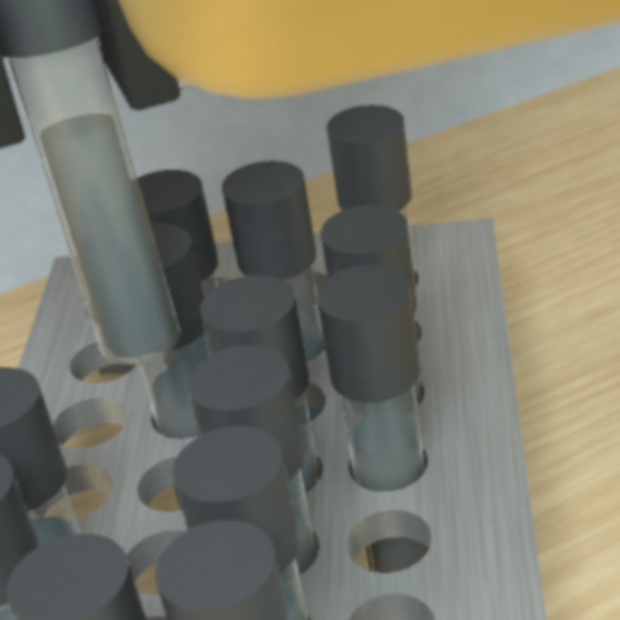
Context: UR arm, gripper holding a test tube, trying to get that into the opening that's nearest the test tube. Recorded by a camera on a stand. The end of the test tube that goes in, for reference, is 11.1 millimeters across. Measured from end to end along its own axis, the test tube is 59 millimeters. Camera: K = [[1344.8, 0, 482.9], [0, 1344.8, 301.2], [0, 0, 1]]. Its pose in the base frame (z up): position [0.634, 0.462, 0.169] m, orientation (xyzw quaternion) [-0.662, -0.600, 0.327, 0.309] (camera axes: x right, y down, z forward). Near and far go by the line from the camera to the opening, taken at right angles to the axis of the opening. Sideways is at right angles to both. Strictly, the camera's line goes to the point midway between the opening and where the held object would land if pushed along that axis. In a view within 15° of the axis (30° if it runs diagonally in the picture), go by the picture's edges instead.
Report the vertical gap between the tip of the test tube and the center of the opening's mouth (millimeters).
30
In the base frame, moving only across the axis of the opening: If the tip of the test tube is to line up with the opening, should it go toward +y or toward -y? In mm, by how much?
1 mm -y
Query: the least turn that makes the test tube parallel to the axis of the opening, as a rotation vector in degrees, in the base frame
[-4, 9, 0]
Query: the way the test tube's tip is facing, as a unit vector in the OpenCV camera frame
[0.14, 0.88, 0.46]
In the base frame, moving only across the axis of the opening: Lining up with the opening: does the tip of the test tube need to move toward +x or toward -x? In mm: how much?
4 mm -x
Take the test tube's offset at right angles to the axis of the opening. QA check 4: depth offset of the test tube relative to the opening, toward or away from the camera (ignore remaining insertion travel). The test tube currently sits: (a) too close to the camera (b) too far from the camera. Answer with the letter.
a
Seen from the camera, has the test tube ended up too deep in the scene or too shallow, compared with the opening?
Too shallow
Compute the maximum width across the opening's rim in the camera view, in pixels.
83
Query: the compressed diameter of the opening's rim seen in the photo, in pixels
53
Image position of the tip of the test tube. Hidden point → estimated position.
[142, 346]
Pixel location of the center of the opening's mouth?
[177, 482]
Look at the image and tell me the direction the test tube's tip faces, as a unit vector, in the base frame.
[0.16, 0.07, -0.98]
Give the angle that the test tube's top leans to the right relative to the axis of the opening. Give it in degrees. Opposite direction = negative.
-1
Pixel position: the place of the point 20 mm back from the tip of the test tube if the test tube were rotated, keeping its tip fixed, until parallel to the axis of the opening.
[110, 226]
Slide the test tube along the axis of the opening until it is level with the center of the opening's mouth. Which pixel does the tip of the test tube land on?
[184, 498]
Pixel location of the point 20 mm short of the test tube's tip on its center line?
[103, 216]
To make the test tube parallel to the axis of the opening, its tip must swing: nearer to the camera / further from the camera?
Further
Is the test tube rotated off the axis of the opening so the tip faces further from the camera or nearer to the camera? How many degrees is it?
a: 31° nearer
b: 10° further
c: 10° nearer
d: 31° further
c
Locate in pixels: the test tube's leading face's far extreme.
[138, 331]
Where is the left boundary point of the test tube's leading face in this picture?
[107, 356]
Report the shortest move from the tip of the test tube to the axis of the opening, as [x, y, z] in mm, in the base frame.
[-3.7, -1.4, 0.0]
